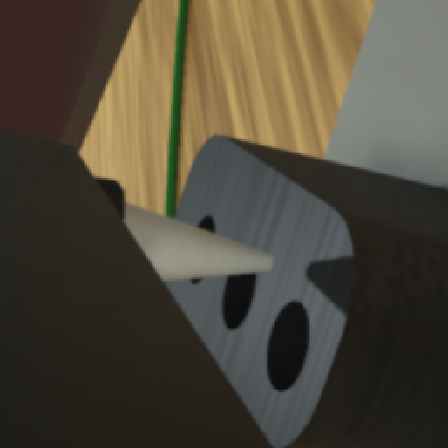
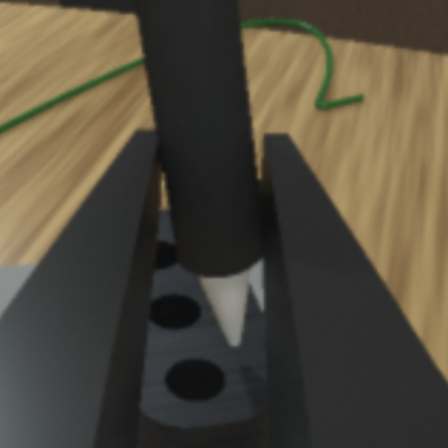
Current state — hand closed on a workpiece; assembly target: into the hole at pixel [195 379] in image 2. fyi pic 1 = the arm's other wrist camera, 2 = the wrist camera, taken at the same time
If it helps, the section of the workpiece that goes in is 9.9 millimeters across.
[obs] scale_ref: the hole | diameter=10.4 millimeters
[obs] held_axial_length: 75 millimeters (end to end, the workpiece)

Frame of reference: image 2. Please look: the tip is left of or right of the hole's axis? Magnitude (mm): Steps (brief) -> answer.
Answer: Tip at (234, 343), hole at (195, 379)
Gap along the axis ≈ 3.1 mm
Pushed straight in, it lands at (233, 355)
Its miss has a component of 37.4 px right
Scale that way ≈ 5.79 px/mm
Offset = 37.4 / 5.79 = 6.5 mm
Answer: Right, 6.5 mm
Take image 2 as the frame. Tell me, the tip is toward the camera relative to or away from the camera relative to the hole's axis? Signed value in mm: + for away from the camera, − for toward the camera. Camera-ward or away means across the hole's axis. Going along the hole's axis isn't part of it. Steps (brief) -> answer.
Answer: Image 2: tip at (234, 343), hole at (195, 379)
Image 1: tip at (270, 262), hole at (287, 345)
Let g be the gap along the axis, d the offset away from image 2's camera, and s the offset to the right in image 2
s ≈ 6.5 mm
In image 2 it looks 6.5 mm out along the axis: 0.69 g + 0.72 d - 0.03 s = 6.5
In image 1 it looks 3.5 mm out along the axis: 0.91 g + 0.35 d - 0.23 s = 3.5
Solving: g = 3.0 mm, d = 6.4 mm
Answer: 6.4
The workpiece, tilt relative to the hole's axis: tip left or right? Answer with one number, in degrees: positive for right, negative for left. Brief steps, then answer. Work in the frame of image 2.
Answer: Tip at (234, 343)
50 mm back along its center line: (195, 64)
If it were straight, that would be at (249, 73)
The difference has a component of 54.7 px left
At about 7.1 px/mm, that's 54.7 / 7.1 = 7.7 mm
Its tail end leans asin(7.7 / 50) = 9° that way, so its tip points right
Answer: 9
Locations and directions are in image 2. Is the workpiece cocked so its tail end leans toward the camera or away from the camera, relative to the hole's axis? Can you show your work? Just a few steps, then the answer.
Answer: If it were straight, the workpiece would be seen about 47° from end-on
It's seen about 52° from end-on
Its tail end leans 52 - 47 = 5° away from the camera, so its tip points toward the camera
Answer: Away
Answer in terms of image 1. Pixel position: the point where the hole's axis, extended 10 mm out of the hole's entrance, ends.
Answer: (203, 328)
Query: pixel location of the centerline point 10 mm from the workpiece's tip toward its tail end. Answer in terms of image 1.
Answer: (182, 251)
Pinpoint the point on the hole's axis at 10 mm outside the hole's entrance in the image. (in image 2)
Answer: (196, 336)
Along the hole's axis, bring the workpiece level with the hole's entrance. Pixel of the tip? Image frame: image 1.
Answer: (295, 268)
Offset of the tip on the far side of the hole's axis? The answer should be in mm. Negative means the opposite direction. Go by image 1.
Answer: 2.0
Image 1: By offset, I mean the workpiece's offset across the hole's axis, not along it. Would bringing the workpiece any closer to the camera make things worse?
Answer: No
